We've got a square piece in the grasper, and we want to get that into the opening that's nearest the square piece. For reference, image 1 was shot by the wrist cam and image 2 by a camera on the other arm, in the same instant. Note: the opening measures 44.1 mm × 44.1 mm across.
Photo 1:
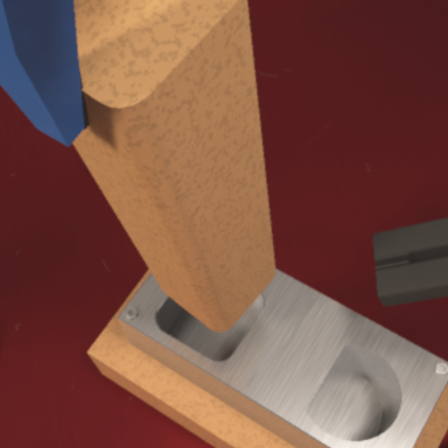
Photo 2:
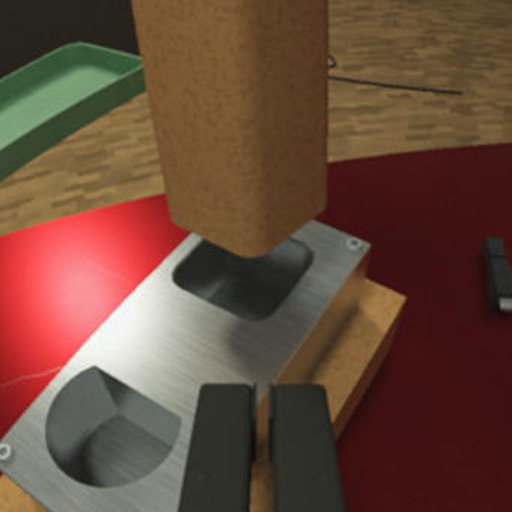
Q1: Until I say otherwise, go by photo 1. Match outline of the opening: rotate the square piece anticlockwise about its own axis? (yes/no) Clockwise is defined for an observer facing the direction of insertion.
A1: Yes
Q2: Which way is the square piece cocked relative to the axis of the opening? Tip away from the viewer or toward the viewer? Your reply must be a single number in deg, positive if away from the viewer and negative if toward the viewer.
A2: +2
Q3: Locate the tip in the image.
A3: (217, 277)
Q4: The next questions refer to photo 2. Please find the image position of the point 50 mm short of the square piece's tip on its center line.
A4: (236, 69)
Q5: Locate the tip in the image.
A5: (248, 209)
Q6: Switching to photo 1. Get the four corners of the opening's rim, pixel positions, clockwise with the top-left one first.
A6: (197, 255), (269, 296), (223, 367), (149, 322)
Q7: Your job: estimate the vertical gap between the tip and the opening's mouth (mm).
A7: 31.7 mm
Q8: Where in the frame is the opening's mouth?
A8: (209, 309)
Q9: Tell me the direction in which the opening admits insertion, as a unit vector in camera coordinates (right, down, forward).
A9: [0.06, 0.36, 0.93]
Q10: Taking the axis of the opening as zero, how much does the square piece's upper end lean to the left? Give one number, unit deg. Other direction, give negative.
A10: +7
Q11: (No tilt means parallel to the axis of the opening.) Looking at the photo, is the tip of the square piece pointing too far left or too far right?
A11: It's pointing too far right.
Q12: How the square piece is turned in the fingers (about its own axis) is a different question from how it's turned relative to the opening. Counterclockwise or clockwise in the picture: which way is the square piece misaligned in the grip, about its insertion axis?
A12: clockwise
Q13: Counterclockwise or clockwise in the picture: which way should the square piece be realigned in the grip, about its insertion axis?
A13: counterclockwise
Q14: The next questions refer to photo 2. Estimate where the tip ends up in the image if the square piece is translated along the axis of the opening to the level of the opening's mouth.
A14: (250, 272)
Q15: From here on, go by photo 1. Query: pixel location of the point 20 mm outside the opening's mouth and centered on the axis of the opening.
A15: (208, 293)
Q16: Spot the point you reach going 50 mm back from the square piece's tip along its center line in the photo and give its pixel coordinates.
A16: (199, 225)
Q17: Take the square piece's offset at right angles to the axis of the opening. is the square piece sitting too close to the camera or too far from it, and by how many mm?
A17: too far from the camera, 2.5 mm
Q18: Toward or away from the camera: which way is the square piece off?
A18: Away from the camera
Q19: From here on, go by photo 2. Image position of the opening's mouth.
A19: (243, 264)
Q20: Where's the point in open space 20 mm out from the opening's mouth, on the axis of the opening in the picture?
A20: (241, 226)
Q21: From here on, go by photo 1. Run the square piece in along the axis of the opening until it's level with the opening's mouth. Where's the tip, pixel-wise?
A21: (218, 304)
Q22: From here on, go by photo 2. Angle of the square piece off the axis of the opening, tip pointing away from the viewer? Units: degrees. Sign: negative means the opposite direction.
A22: -7
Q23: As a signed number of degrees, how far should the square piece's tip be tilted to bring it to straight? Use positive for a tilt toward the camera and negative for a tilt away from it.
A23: -7°
